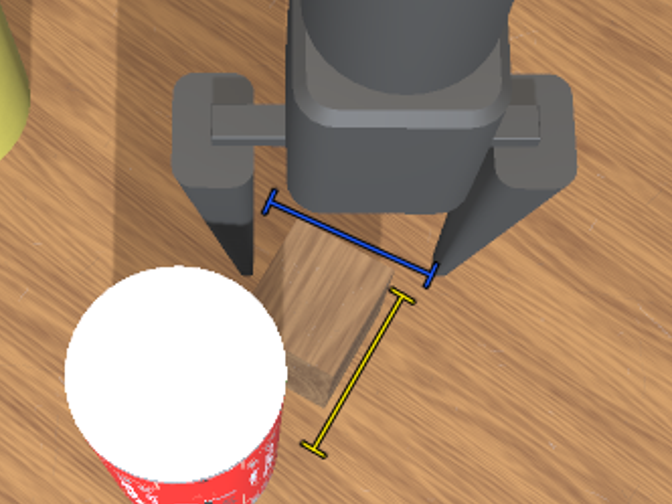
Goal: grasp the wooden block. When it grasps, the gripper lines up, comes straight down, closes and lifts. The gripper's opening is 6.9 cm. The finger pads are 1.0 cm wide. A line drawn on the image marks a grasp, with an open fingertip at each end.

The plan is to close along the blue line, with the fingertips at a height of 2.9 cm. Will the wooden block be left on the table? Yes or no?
Yes
